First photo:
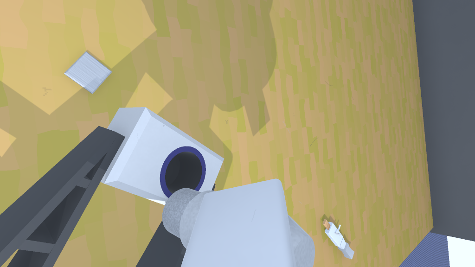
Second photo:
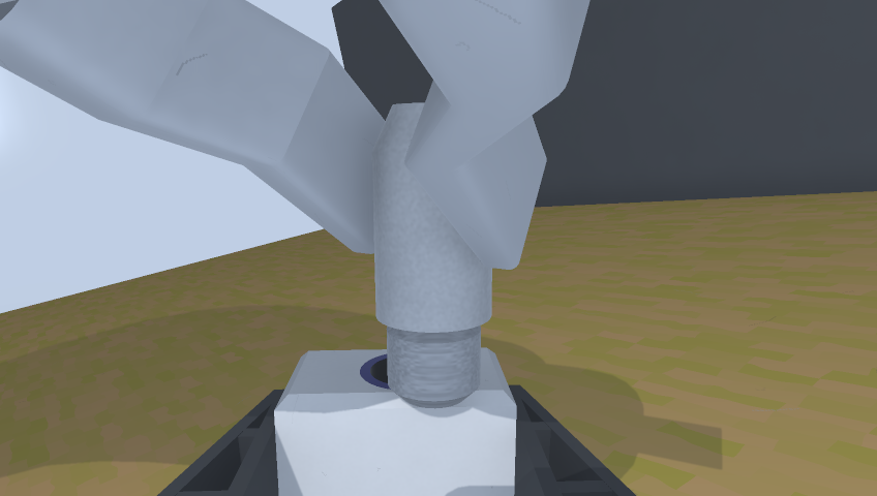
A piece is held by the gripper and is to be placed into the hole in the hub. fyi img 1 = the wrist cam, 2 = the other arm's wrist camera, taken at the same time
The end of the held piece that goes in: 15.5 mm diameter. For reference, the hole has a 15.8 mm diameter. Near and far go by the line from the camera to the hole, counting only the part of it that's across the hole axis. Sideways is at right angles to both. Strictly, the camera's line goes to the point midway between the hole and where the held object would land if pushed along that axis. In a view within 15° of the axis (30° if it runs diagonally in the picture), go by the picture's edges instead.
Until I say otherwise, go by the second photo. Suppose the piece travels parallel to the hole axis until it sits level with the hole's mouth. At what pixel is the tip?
(434, 395)

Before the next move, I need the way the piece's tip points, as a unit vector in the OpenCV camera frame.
[0.00, 0.98, 0.20]

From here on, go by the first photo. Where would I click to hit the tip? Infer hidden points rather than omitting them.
(178, 208)

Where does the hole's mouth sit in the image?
(184, 173)

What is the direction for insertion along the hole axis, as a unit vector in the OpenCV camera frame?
[-0.75, -0.05, 0.66]

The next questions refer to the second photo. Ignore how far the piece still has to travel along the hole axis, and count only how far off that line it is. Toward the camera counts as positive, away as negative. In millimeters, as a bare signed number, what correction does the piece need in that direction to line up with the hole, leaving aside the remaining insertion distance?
-11.6

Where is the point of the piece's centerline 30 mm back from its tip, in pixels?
(433, 216)

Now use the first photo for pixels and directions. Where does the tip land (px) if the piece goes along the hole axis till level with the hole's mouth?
(178, 208)

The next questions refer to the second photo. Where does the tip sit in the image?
(434, 394)

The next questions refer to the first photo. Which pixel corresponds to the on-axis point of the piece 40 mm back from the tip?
(275, 252)

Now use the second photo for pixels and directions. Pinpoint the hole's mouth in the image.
(412, 369)
